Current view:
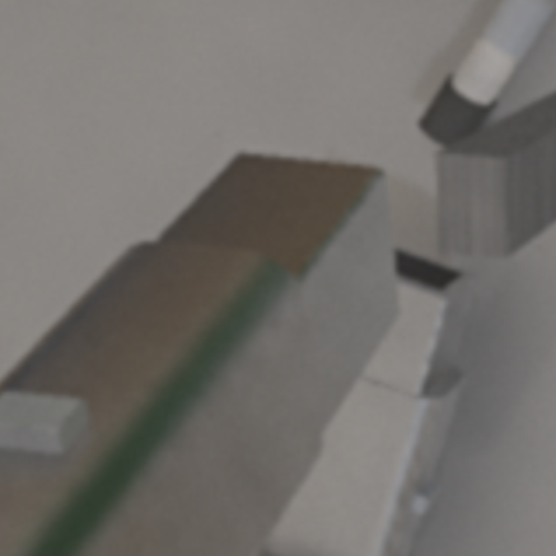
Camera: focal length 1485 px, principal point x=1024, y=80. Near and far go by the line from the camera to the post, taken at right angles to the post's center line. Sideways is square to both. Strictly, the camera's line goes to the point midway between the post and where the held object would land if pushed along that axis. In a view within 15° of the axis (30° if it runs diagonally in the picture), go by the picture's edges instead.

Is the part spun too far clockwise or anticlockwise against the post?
clockwise

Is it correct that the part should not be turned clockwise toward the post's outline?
Yes

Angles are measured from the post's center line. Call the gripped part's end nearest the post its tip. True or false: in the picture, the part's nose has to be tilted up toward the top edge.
False

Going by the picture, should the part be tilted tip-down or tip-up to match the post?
tip-down

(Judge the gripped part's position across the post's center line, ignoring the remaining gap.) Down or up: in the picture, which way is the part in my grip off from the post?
up

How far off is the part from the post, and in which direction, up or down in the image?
5.3 mm up
